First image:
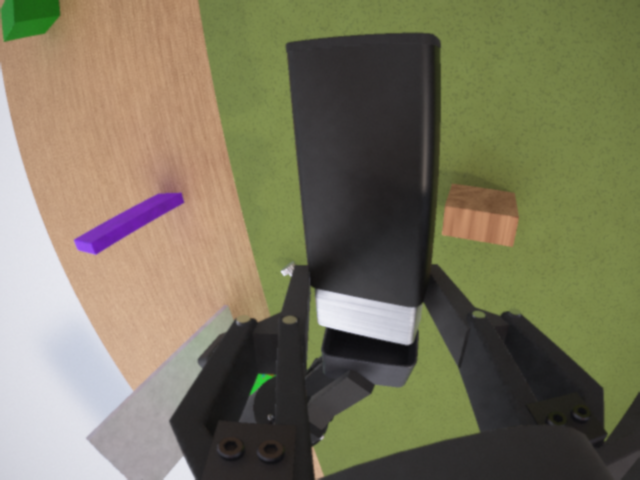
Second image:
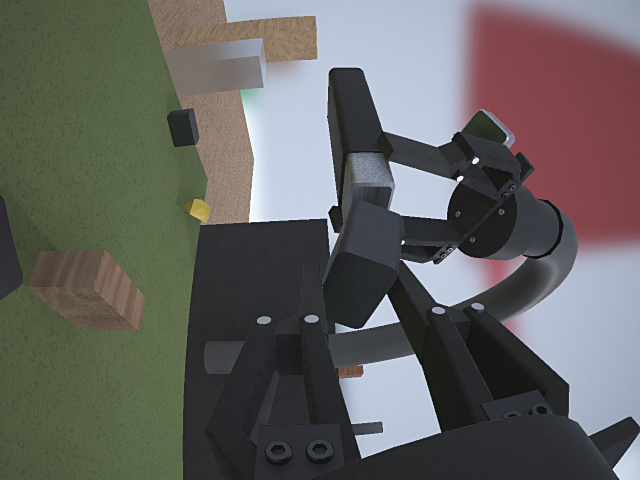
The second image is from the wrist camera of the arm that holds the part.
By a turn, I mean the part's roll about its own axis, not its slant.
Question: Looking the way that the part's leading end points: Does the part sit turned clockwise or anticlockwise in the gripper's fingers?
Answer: clockwise

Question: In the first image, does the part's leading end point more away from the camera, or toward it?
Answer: toward

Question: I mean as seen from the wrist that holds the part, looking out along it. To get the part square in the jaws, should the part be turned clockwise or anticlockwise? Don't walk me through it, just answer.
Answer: anticlockwise
